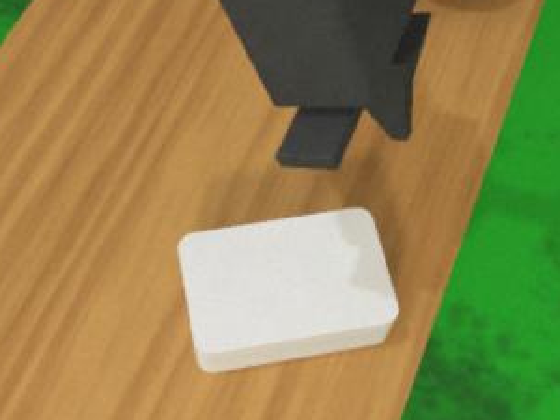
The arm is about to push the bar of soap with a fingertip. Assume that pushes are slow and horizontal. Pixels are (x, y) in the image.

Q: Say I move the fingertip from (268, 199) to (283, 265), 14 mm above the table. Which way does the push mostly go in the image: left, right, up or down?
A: down

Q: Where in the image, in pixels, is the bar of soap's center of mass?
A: (285, 289)

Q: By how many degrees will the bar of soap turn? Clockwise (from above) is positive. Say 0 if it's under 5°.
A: 0
